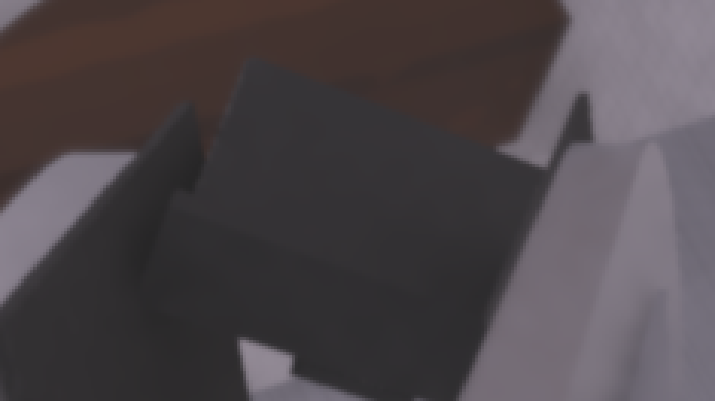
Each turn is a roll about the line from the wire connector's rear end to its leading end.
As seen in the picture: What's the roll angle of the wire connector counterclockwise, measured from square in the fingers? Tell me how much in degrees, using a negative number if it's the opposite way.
-28

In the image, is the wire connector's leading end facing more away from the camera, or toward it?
Away

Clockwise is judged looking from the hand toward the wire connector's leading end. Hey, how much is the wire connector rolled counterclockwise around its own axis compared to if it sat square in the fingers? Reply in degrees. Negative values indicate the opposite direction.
-28

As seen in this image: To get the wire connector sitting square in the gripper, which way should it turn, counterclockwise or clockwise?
Counterclockwise
